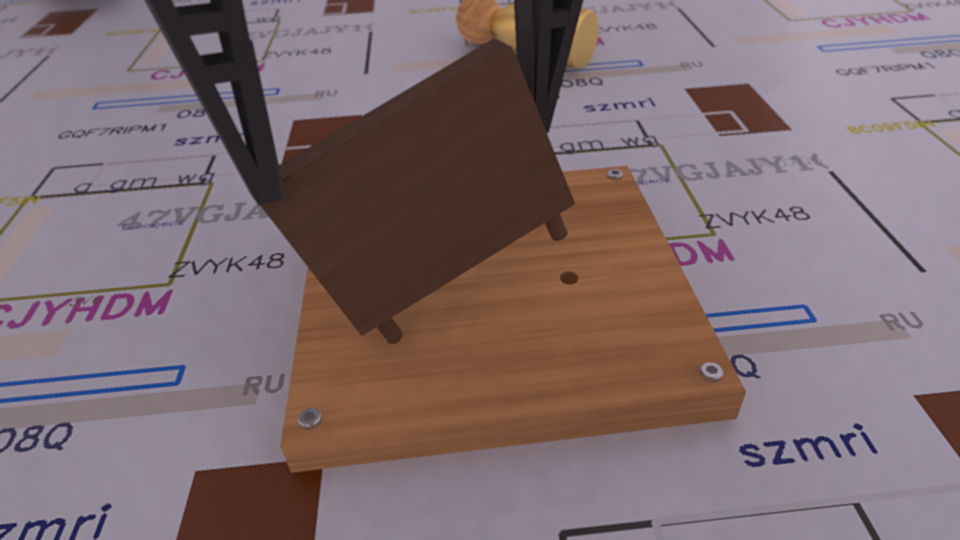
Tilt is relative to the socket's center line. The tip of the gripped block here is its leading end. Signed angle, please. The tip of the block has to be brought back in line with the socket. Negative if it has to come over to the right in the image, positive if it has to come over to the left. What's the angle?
20.6°

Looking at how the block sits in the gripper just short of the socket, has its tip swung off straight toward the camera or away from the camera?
Its tip has swung 2.2° toward the camera.

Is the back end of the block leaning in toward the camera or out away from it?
away

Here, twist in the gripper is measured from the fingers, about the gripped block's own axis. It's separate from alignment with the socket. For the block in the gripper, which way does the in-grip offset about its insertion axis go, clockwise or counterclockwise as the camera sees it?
clockwise

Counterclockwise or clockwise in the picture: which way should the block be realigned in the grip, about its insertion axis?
counterclockwise

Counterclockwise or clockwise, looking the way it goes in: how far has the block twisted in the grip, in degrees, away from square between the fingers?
clockwise, 11.3 degrees

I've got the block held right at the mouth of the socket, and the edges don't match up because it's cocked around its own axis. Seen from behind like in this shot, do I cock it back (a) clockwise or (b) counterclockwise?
a

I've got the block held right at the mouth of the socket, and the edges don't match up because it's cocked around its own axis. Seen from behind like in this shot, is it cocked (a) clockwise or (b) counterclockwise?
b

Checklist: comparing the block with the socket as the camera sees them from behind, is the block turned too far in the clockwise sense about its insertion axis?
No

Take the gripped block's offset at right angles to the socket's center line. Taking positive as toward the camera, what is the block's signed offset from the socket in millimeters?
+8.6 mm
